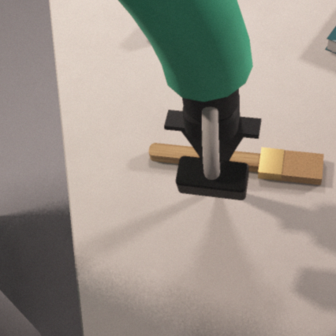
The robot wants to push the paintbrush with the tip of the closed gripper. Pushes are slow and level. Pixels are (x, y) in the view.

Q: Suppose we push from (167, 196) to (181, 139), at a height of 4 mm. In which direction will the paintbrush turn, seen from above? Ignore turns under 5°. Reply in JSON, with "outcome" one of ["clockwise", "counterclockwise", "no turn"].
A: {"outcome": "clockwise"}
